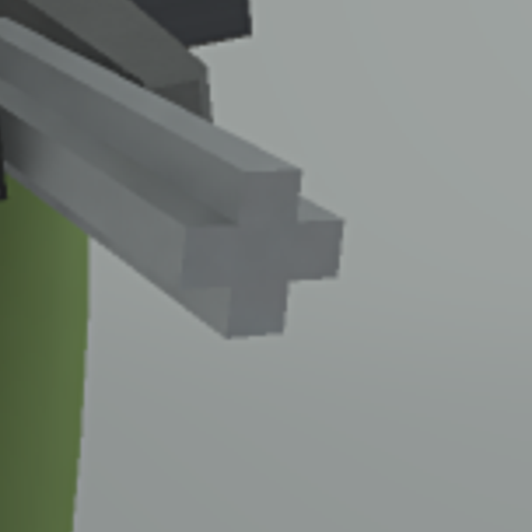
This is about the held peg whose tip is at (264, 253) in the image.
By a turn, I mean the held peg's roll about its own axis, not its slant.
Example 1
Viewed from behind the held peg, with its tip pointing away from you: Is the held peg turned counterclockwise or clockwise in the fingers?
Counterclockwise
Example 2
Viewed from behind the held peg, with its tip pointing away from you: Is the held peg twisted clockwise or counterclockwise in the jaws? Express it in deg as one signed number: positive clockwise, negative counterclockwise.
-12
